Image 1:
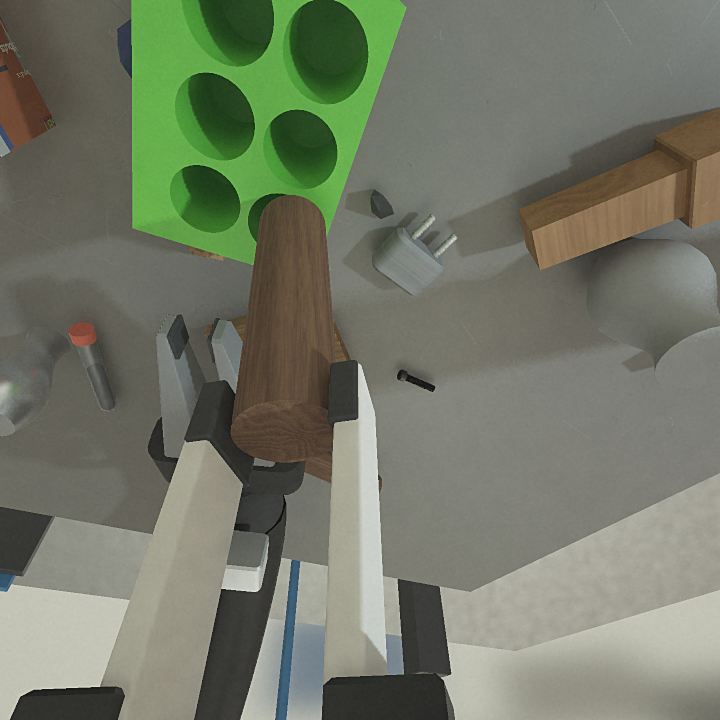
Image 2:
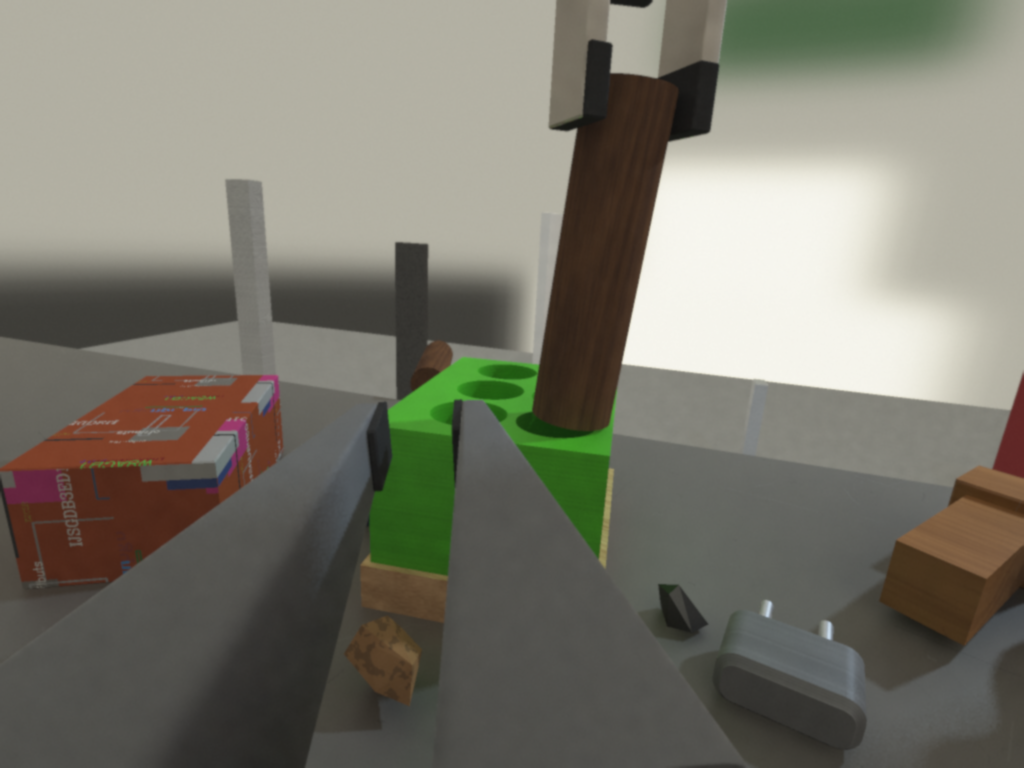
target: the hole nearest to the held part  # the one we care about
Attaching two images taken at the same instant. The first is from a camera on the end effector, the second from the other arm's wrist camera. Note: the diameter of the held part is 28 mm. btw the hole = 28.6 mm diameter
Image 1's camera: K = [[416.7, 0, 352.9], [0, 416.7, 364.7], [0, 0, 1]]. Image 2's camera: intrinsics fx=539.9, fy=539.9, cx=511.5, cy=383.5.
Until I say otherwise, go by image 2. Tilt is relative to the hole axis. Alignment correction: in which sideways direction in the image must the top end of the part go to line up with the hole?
Left
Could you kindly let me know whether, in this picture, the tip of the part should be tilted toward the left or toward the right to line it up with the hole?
The tip should be tilted toward the right.
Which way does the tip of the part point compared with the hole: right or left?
Left
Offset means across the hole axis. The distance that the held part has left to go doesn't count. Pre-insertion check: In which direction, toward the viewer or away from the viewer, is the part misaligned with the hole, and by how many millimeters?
Away from the viewer, 2.3 mm
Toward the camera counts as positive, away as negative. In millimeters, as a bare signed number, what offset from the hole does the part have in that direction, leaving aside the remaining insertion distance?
-2.3
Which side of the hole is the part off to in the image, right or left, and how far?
Right, 5.1 mm
